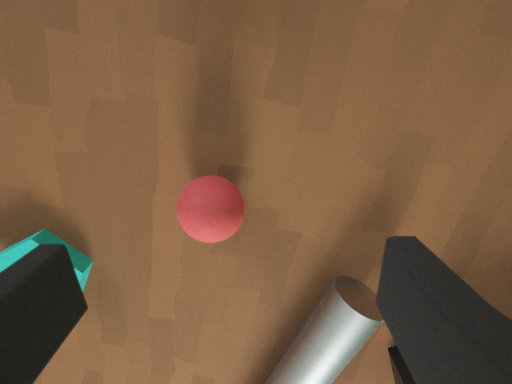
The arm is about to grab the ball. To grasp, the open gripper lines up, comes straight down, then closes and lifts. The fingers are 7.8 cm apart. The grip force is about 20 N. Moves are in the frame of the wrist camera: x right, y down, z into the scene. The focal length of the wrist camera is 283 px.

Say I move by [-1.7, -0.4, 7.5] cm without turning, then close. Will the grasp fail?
Yes

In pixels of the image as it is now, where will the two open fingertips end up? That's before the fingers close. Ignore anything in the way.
[135, 227] and [284, 224]

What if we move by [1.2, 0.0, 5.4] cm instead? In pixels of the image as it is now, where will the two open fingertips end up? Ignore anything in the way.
[180, 242] and [353, 238]

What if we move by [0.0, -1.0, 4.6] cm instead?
[146, 222] and [331, 218]

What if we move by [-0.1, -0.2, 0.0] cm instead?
[75, 271] and [377, 265]
